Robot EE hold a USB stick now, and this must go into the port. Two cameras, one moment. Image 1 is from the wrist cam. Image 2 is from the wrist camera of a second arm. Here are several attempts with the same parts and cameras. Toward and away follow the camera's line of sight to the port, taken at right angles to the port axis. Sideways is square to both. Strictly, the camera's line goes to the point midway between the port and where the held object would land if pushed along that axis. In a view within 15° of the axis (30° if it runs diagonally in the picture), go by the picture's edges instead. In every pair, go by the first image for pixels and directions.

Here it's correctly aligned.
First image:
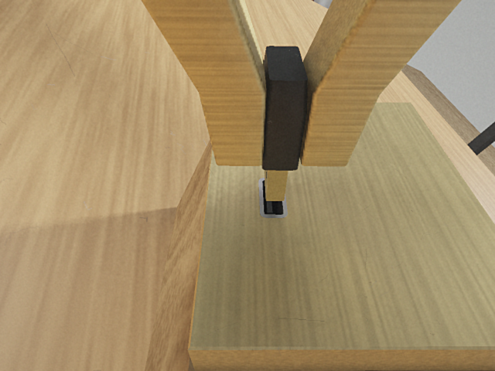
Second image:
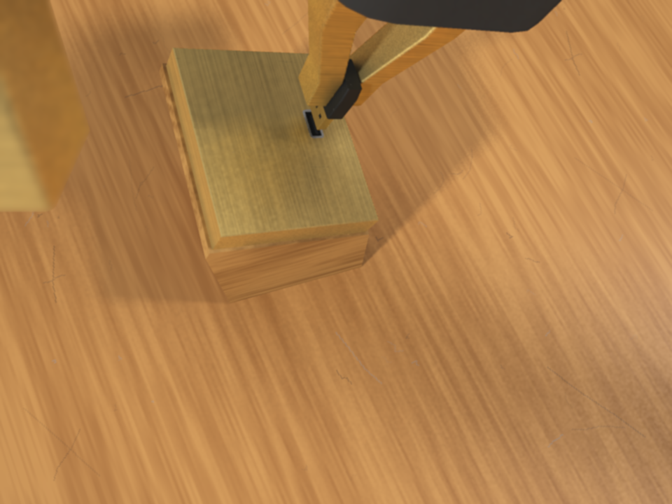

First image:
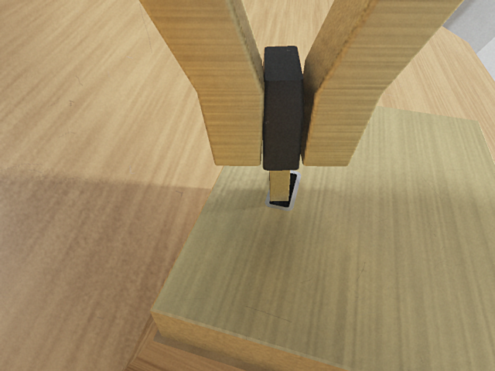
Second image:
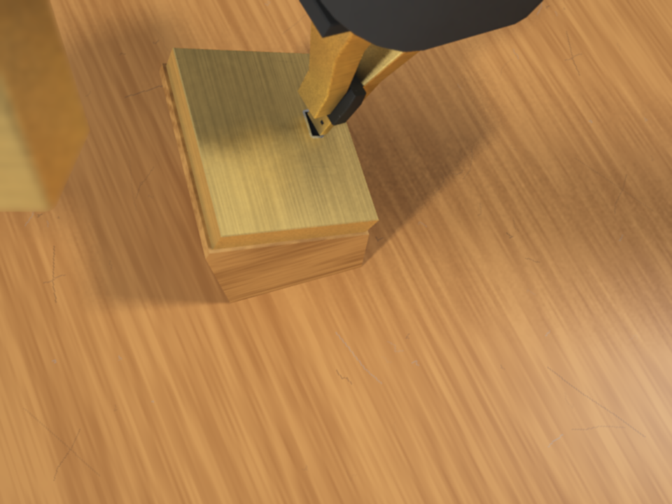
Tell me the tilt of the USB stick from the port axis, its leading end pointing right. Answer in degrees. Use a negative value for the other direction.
3

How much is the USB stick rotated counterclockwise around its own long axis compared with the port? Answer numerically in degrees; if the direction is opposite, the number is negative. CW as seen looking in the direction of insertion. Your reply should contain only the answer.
14

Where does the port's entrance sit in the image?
(283, 188)

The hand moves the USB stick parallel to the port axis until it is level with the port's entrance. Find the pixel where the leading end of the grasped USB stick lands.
(278, 186)

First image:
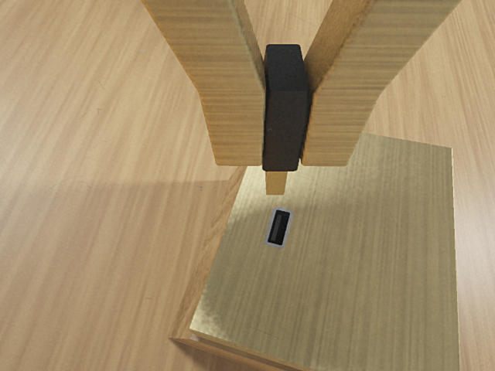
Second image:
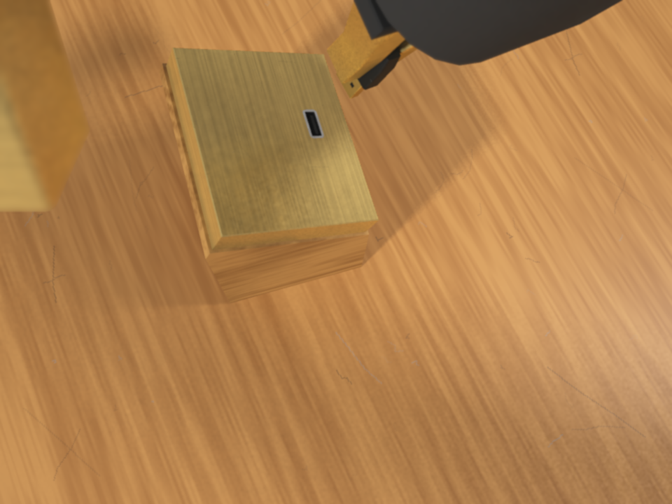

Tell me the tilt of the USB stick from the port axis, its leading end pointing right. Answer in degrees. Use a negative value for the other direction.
-3

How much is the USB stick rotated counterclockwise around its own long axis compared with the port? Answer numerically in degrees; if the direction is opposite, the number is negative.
17

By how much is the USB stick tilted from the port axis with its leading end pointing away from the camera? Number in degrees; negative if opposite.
-5

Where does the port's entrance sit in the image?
(279, 227)

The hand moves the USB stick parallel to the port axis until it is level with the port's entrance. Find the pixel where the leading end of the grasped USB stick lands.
(272, 225)

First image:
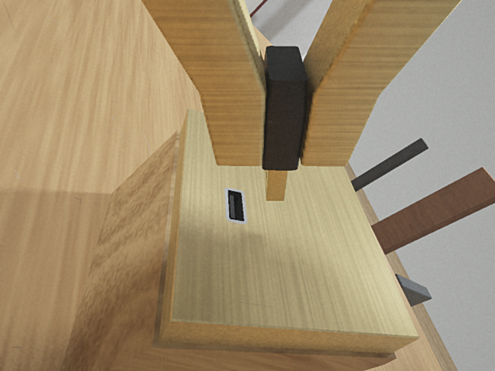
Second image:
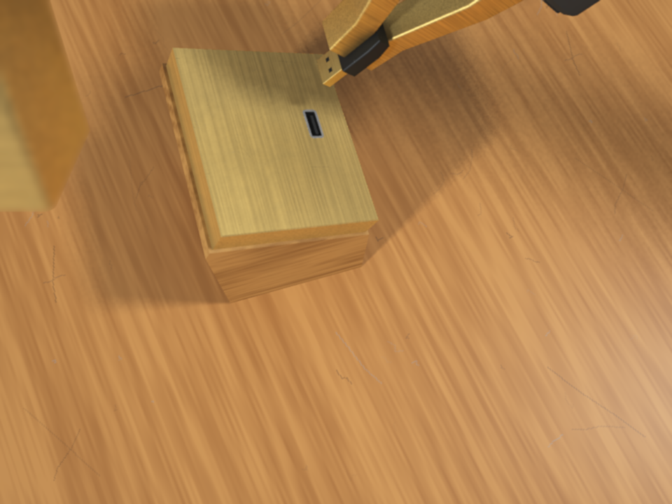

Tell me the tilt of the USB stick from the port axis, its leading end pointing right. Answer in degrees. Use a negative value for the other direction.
19

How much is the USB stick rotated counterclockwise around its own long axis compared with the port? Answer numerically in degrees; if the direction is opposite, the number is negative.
-5

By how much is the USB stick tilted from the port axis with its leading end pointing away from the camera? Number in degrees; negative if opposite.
10

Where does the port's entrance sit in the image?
(235, 205)

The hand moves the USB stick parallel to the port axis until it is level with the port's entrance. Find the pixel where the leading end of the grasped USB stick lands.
(243, 233)
